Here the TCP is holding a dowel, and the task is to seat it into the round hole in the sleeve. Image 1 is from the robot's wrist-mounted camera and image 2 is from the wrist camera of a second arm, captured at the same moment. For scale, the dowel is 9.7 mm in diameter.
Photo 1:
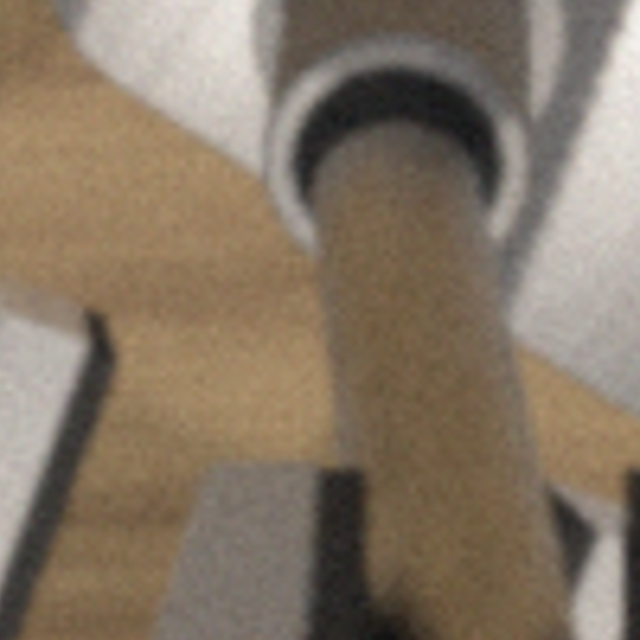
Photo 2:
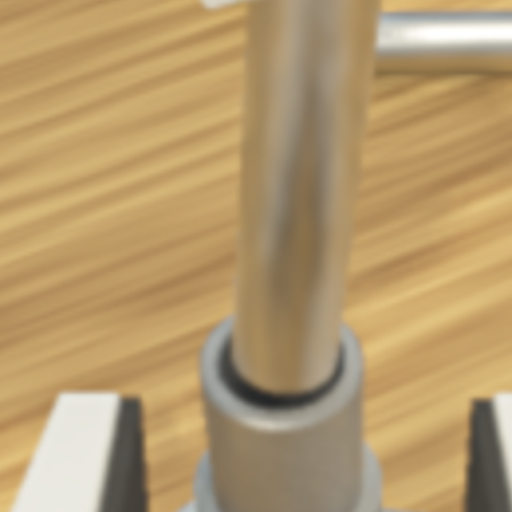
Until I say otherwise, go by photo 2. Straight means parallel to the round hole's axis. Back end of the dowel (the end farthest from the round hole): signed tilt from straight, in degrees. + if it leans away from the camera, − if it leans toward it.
1.9°

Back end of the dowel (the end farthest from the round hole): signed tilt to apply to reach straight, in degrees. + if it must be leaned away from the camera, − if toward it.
-1.9°

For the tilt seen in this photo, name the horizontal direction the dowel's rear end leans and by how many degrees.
Right, 5.3°

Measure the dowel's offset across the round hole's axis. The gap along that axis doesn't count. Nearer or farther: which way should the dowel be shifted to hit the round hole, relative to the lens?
Farther
